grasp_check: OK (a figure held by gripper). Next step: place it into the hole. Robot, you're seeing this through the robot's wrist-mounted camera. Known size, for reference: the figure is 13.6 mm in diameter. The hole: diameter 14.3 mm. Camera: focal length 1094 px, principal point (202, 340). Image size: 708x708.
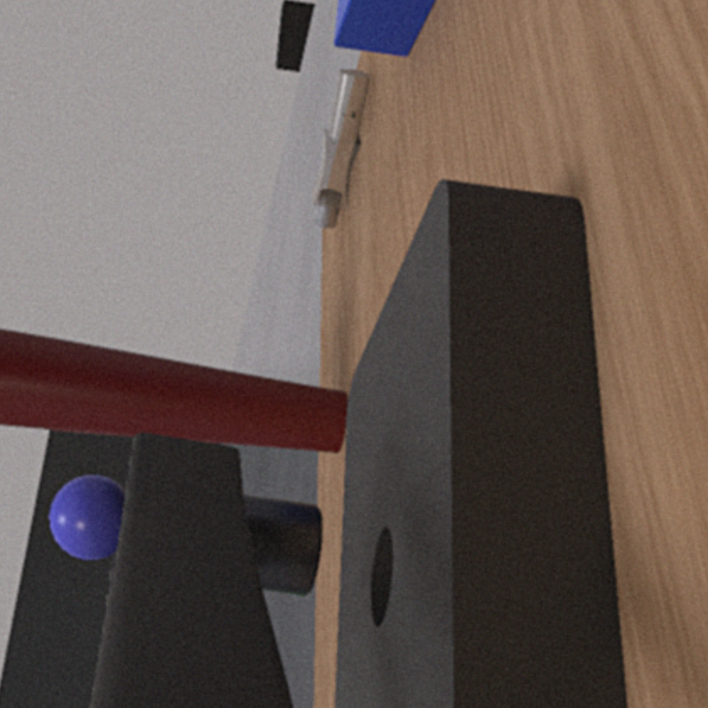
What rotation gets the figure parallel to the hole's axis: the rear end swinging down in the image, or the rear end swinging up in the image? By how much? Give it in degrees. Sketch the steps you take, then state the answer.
Leading end at (312, 550)
30 mm back along its center line: (111, 520)
If it were straight, that would be at (111, 524)
The difference has a component of 4.3 px up in the image
At about 6.94 px/mm, that's 4.3 / 6.94 = 0.6 mm
Its rear end leans asin(0.6 / 30) = 1° that way, so its leading end points down in the image
So: 1° down
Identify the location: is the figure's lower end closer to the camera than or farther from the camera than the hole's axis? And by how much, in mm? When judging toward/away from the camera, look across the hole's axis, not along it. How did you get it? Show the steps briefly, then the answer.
Leading end at (312, 550), hole at (381, 576)
Gap along the axis ≈ 9.6 mm
Pushed straight in, it lands at (377, 559)
Its miss has a component of 6.1 px farther from the camera
Scale that way ≈ 1.41 px/mm
Offset = 6.1 / 1.41 = 4.3 mm
So: 4.3 mm farther
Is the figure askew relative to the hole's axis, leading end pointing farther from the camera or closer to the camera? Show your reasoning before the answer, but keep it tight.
If it were straight, the figure would be seen about 82° from end-on
It's seen about 79° from end-on
Its rear end leans 82 - 79 = 3° closer to the camera, so its leading end points farther from the camera
So: farther
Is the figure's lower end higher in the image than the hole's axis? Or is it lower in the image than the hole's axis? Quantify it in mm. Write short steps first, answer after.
Leading end at (312, 550), hole at (381, 576)
Gap along the axis ≈ 9.6 mm
Pushed straight in, it lands at (377, 559)
Its miss has a component of 16.5 px up in the image
Scale that way ≈ 6.99 px/mm
Offset = 16.5 / 6.99 = 2.4 mm
So: 2.4 mm higher
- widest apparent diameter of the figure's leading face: 86 px
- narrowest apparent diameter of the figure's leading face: 17 px
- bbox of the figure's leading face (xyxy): [303, 508, 323, 593]
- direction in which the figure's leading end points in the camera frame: [0.98, 0.16, 0.07]
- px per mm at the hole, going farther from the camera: 1.5
